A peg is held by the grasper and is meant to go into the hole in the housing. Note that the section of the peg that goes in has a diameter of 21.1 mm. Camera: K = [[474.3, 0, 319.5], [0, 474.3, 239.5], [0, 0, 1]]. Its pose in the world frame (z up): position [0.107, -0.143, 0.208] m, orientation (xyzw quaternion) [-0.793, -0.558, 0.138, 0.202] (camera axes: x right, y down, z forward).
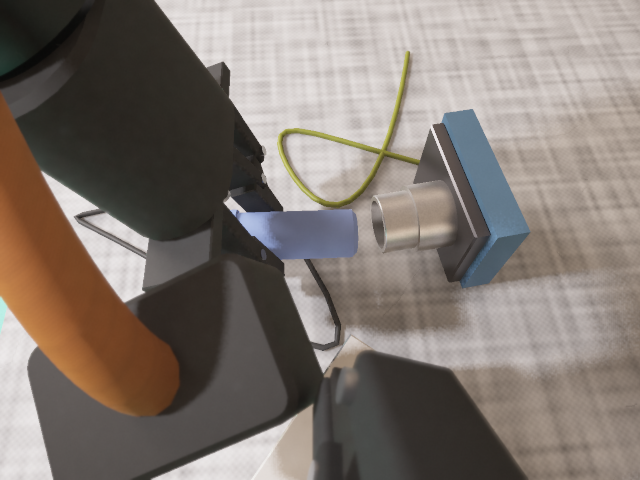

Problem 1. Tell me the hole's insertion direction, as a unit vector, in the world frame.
[0.15, 0.99, 0.00]
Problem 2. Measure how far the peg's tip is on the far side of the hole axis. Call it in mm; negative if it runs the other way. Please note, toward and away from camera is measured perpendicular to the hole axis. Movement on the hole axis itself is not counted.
0.4
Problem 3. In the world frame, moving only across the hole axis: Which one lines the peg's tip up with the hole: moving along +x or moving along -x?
-x
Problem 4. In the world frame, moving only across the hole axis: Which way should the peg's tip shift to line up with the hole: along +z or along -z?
+z
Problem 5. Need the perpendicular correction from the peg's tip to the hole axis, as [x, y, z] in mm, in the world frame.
[-1.6, 0.2, 1.3]
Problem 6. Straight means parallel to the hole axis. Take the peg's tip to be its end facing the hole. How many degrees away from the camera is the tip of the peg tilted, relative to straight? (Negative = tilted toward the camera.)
-3°
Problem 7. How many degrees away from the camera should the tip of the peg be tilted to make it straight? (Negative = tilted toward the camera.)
3°
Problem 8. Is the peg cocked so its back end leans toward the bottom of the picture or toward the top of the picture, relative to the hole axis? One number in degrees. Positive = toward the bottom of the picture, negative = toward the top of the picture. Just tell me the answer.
-8
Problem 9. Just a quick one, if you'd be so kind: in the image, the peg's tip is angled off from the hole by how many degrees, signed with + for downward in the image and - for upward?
+8°
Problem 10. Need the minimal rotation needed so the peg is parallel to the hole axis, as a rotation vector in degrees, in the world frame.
[1, 0, 8]
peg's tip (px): [355, 233]
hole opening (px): [377, 224]
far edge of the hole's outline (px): [372, 225]
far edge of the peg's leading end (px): [353, 233]
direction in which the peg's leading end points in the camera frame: [1.00, -0.03, 0.05]
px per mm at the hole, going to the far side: 0.5
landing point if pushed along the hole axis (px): [378, 229]
